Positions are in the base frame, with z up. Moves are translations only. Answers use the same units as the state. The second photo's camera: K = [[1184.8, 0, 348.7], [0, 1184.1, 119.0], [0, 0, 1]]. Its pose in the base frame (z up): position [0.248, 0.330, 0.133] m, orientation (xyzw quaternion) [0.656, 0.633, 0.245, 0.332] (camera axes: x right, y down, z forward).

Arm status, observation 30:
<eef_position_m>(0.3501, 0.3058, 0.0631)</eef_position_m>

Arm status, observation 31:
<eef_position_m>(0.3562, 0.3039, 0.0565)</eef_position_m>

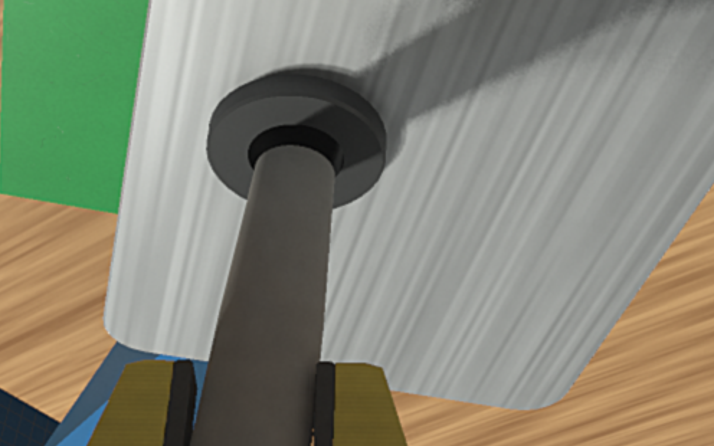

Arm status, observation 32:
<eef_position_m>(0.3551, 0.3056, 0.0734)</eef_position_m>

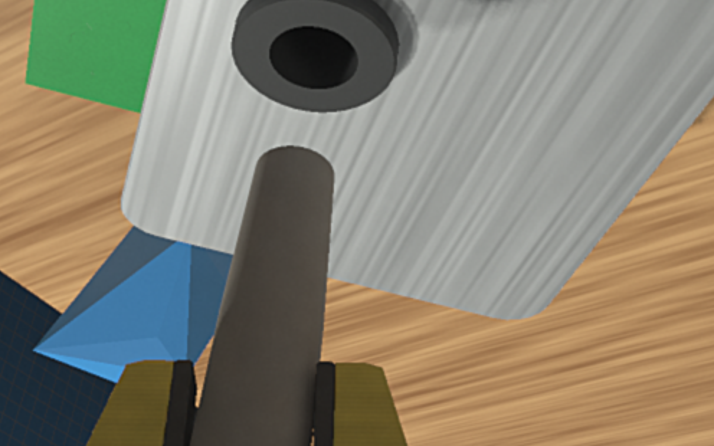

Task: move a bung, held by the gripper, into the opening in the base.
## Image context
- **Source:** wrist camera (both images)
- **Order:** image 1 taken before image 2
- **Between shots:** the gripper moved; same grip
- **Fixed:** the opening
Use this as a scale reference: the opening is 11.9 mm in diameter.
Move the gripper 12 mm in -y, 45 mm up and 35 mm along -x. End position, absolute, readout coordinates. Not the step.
(0.3201, 0.2936, 0.1184)
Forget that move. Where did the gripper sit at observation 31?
(0.3562, 0.3039, 0.0565)
